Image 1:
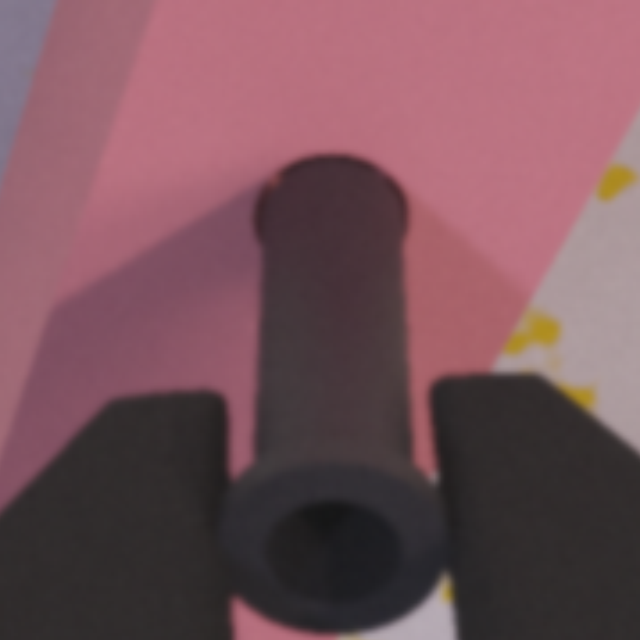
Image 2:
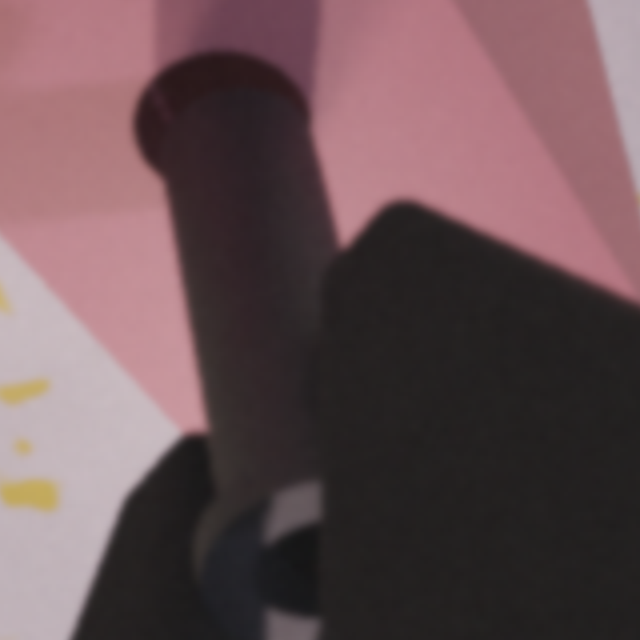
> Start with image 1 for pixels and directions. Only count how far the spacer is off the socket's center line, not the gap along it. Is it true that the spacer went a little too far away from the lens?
No

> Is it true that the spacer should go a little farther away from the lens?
Yes

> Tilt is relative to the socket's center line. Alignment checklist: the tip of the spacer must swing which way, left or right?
left

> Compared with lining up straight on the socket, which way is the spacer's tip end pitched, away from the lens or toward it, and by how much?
Away from the lens, 5°

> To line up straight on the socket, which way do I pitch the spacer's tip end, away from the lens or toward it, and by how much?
Toward the lens, 5°
